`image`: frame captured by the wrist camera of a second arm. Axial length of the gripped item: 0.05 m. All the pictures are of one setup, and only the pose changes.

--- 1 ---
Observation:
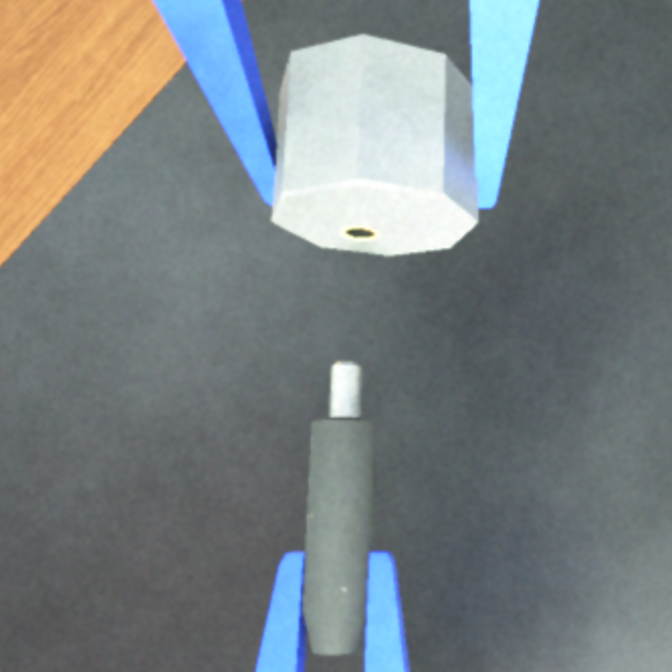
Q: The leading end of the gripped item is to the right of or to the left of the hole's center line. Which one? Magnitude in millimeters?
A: 1.4 mm left
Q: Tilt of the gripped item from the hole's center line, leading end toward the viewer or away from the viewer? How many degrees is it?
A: 0°
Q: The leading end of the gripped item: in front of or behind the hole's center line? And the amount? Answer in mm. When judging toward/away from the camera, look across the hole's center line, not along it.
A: 6.7 mm in front
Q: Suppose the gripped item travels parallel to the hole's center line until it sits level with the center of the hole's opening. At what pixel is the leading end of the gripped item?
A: (353, 220)
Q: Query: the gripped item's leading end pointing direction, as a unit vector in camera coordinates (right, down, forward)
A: [0.00, -0.98, 0.20]

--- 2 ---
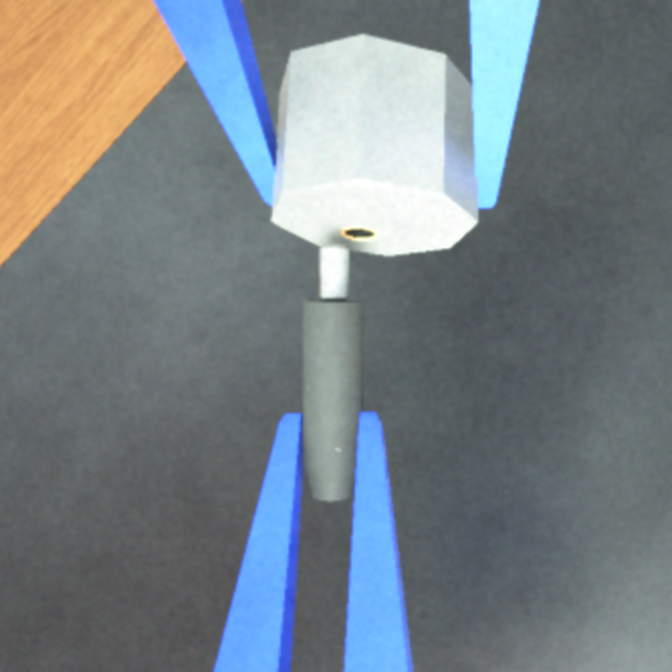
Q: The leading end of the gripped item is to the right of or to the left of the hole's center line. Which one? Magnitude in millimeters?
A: 4.7 mm left
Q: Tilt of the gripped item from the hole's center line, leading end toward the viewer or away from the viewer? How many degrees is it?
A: 17° toward
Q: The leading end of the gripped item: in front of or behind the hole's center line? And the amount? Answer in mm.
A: 2.2 mm in front
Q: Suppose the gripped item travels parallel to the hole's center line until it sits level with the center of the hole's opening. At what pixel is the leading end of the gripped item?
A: (335, 227)
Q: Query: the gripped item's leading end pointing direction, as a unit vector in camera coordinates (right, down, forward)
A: [0.03, -0.99, -0.10]

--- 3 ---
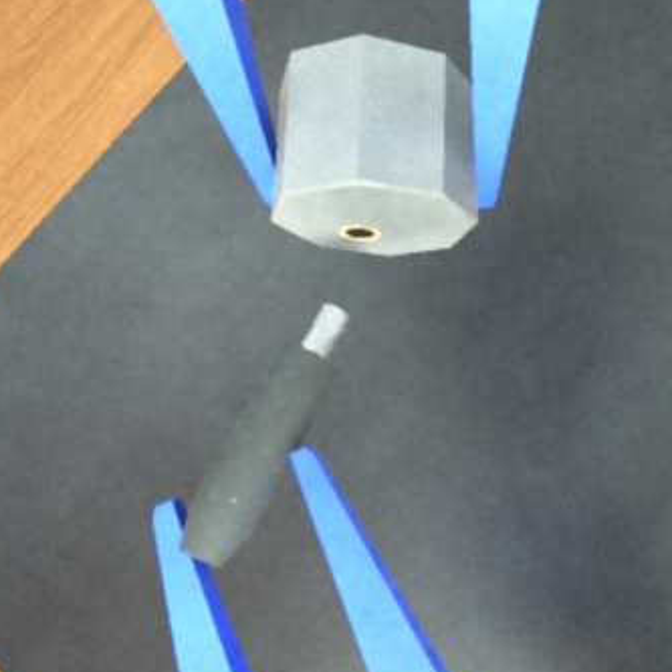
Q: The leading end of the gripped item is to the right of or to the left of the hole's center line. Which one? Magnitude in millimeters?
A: 3.3 mm left
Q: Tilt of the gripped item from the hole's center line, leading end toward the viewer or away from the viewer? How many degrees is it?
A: 4° away
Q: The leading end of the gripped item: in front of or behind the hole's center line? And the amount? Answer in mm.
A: 3.6 mm in front
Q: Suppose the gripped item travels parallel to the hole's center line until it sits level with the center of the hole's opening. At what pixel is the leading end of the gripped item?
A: (342, 225)
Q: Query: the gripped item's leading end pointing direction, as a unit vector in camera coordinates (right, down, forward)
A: [0.39, -0.86, 0.33]
